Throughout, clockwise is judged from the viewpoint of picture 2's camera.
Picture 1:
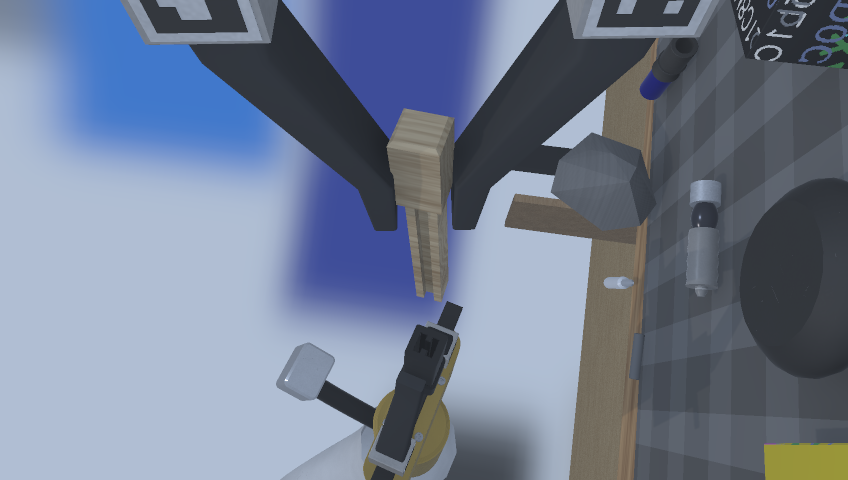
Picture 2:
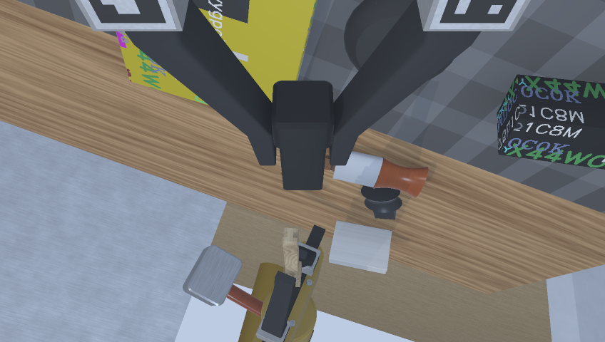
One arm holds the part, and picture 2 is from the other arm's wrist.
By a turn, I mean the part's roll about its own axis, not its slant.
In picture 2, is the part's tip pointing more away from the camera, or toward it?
toward
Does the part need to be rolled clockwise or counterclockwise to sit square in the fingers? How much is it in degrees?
clockwise, 18°
